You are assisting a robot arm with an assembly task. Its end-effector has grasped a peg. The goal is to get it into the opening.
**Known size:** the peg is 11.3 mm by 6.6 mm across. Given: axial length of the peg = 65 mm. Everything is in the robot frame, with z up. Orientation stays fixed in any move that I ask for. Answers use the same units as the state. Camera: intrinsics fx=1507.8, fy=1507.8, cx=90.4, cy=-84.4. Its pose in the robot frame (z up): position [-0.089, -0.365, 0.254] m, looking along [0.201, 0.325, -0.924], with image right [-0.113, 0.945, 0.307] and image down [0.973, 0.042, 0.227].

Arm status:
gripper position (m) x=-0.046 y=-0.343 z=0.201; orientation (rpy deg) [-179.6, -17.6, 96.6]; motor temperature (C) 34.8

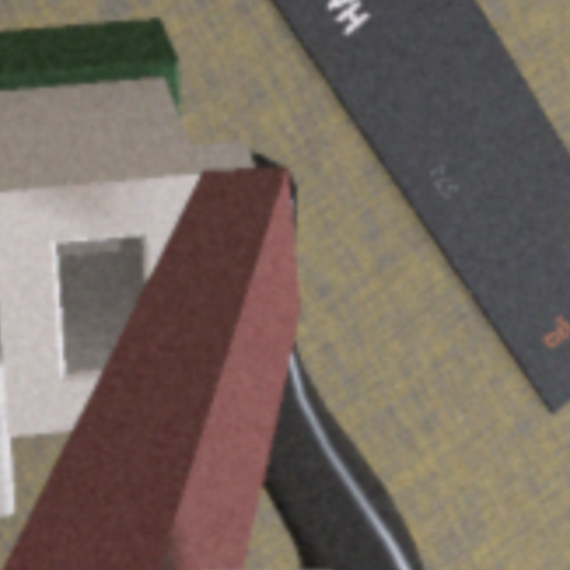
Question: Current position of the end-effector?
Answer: x=-0.046 y=-0.343 z=0.201

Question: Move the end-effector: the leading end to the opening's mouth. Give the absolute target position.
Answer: x=-0.038 y=-0.352 z=0.195
